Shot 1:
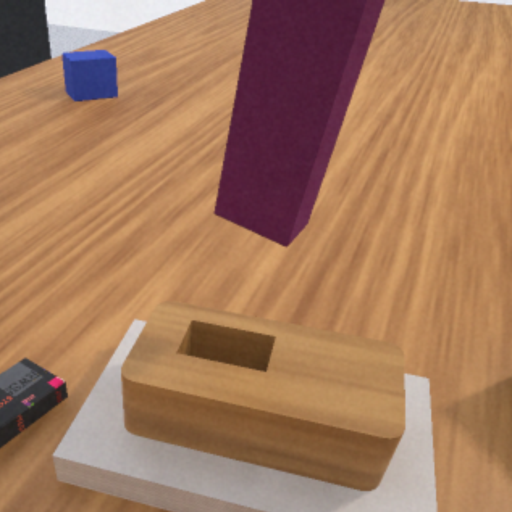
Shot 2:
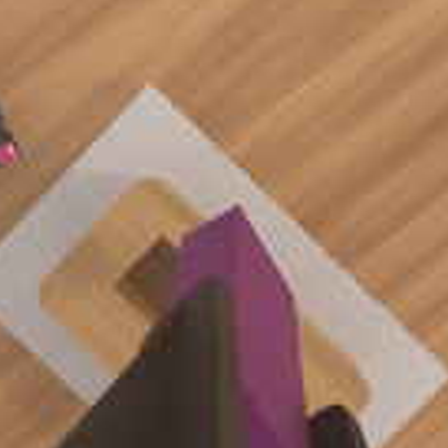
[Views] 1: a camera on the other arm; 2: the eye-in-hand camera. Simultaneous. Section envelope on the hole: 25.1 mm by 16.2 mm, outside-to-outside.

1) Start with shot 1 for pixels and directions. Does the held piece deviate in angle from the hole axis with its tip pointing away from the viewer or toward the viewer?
away
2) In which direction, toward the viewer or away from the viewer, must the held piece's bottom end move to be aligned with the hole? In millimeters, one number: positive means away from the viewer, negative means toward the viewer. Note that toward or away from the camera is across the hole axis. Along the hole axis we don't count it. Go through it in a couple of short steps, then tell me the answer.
Tip at (260, 220), hole at (227, 344)
Gap along the axis ≈ 29.8 mm
Pushed straight in, it lands at (247, 311)
Its miss has a component of 34.9 px away from the viewer
Scale that way ≈ 2.05 px/mm
Offset = 34.9 / 2.05 = 17.0 mm
So: -17.0
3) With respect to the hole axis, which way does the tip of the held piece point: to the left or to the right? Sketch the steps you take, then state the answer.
Tip at (260, 220)
30 mm back along its center line: (290, 105)
If it were straight, that would be at (278, 97)
The difference has a component of 13.2 px to the right
At about 4.49 px/mm, that's 13.2 / 4.49 = 2.9 mm
Its back end leans asin(2.9 / 30) = 6° that way, so its tip points to the left
So: left
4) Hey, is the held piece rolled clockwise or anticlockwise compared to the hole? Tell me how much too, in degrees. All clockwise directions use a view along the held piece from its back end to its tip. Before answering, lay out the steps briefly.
Across its tip, its midline runs from (225, 204) to (297, 236)
Matched to the hole, that would run from (221, 209) to (300, 230)
So it's rolled about 16° clockwise
So: clockwise, 16°
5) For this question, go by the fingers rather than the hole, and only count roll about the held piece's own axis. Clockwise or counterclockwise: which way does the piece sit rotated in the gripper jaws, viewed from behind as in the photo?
Clockwise
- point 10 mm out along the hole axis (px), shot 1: (230, 315)
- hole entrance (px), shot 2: (177, 299)
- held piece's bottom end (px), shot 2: (238, 265)
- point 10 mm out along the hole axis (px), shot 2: (175, 305)
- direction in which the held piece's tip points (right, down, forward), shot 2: [0.00, -0.30, 0.95]
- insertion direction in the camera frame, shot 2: [0.00, -0.13, 0.99]
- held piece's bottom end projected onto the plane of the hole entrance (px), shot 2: (239, 251)
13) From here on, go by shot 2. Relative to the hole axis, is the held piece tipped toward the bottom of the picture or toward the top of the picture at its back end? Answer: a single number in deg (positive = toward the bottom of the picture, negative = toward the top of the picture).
10
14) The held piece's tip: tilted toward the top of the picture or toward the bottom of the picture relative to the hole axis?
up
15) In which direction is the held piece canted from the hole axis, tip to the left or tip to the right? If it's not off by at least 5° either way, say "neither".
neither
